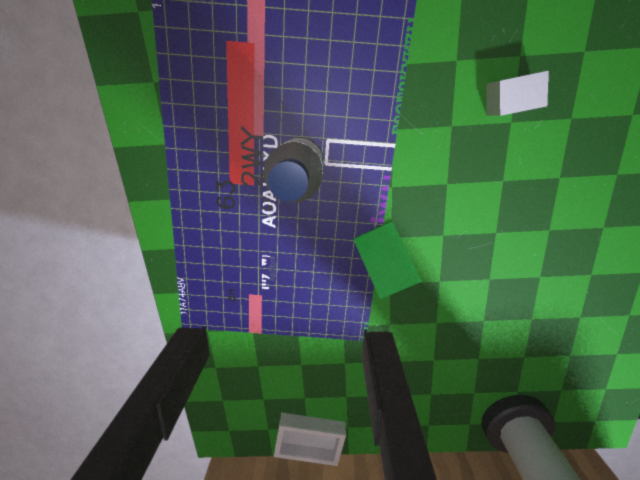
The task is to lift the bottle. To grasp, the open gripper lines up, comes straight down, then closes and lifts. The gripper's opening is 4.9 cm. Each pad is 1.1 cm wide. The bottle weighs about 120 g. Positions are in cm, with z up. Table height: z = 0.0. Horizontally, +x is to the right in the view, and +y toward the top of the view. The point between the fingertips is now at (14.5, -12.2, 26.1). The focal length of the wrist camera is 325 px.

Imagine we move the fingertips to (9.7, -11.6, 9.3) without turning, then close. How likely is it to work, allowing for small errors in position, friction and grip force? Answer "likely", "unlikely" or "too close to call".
unlikely
